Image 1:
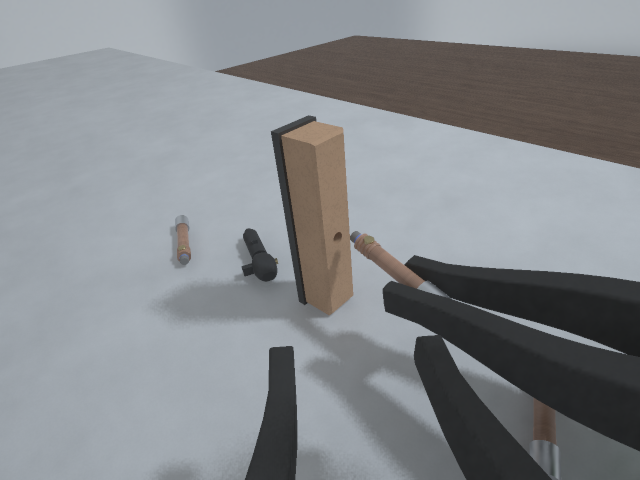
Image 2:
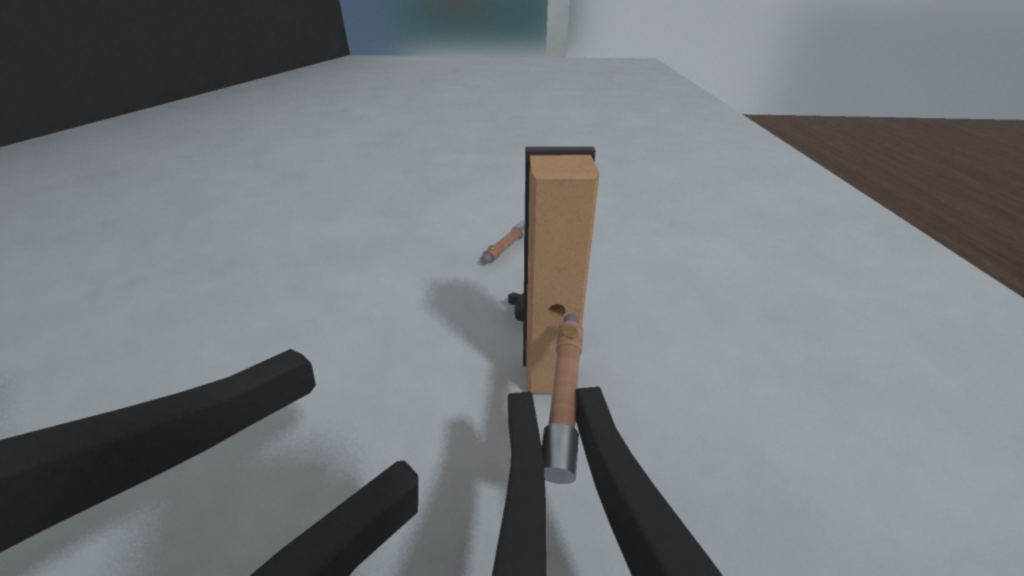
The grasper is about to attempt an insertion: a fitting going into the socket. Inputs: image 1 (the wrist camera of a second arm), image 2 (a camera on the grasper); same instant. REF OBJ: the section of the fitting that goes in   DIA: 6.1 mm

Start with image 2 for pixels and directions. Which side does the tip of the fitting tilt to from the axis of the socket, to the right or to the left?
Right
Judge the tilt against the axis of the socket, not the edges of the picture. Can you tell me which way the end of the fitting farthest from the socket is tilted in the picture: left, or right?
Left
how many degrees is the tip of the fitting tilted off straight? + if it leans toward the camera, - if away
+7.3°
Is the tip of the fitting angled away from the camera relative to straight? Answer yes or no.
no
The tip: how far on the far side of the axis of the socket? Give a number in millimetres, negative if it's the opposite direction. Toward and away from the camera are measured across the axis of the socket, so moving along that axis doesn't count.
-0.6
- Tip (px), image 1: (354, 235)
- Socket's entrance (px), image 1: (337, 238)
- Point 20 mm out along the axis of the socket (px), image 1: (368, 251)
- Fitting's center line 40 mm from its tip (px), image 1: (410, 281)
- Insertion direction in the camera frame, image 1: [-0.73, -0.34, 0.60]
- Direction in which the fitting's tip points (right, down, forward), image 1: [-0.61, -0.54, 0.59]
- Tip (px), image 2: (571, 319)
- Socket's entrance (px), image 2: (556, 311)
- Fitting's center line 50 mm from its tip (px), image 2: (560, 443)
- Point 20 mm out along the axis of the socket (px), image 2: (561, 345)
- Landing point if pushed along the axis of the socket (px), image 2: (569, 307)
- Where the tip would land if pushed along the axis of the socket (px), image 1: (343, 231)
